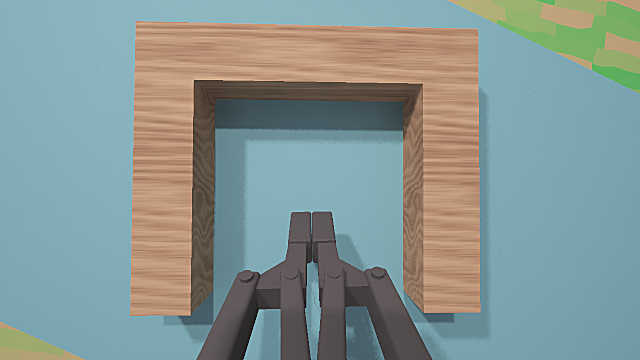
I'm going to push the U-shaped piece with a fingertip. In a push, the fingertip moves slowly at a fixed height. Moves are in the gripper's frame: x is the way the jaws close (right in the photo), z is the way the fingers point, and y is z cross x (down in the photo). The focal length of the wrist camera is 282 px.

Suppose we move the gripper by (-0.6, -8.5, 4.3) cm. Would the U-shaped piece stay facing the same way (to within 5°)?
Yes

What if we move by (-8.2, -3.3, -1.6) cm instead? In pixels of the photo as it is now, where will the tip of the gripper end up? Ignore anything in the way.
(92, 178)

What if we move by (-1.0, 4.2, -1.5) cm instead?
(293, 309)

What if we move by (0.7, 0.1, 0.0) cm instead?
(325, 223)

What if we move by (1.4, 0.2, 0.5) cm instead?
(339, 220)

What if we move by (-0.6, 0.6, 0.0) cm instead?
(299, 232)
